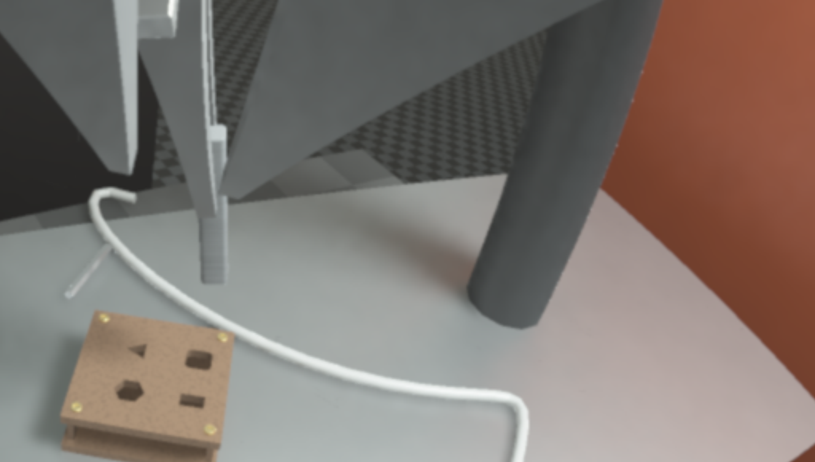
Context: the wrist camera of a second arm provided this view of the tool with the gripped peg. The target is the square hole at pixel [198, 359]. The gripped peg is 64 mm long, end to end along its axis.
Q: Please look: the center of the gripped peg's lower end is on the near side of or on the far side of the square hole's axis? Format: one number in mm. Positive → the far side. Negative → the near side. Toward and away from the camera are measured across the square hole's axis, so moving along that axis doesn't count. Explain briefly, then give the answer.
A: Leading end at [214, 276], square hole at [198, 359]
Gap along the axis ≈ 55.6 mm
Pushed straight in, it lands at [198, 374]
Its miss has a component of 14.8 px to the near side
Scale that way ≈ 1.62 px/mm
Offset = 14.8 / 1.62 = 9.1 mm
=> -9.1
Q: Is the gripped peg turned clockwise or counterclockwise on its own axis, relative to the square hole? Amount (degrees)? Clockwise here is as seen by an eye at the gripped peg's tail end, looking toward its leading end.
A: 4° counterclockwise
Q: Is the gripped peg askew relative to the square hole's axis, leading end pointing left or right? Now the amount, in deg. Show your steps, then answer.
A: Leading end at [214, 276]
20 mm back along its center line: [213, 235]
If it were straight, that would be at [221, 234]
The difference has a component of 7.4 px left
At about 2.69 px/mm, that's 7.4 / 2.69 = 2.8 mm
Its tail end leans asin(2.8 / 20) = 8° that way, so its leading end points right
=> 8° right
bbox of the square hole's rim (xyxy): [184, 348, 213, 371]
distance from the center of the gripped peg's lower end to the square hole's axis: 9.2 mm
